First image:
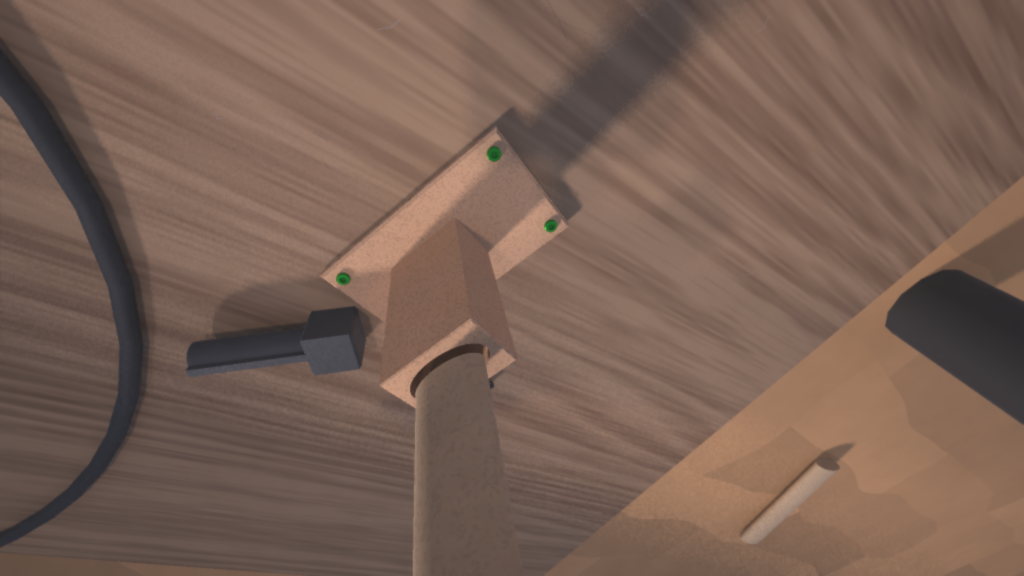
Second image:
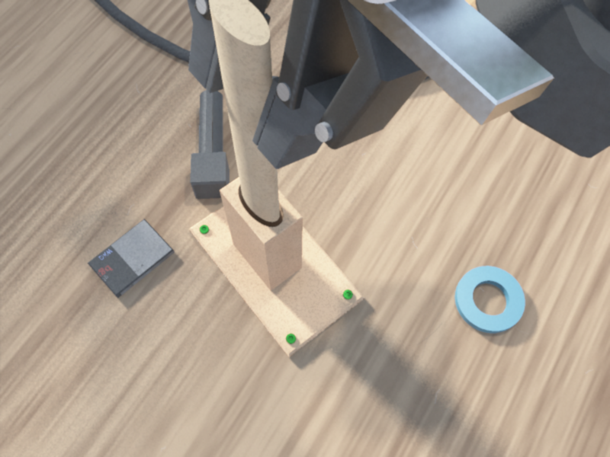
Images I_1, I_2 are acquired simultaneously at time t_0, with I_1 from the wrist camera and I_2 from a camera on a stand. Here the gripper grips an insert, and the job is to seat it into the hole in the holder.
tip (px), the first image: (449, 377)
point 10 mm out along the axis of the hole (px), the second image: (259, 191)

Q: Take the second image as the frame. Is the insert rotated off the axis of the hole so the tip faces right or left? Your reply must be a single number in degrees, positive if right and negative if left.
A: 0
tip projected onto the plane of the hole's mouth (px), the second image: (260, 203)
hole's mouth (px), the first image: (449, 373)
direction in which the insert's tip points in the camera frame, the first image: [-0.18, -0.55, 0.82]
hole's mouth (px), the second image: (260, 203)
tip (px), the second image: (260, 201)
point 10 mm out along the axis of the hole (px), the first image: (452, 404)
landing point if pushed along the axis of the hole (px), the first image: (449, 373)
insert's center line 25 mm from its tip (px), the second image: (256, 169)
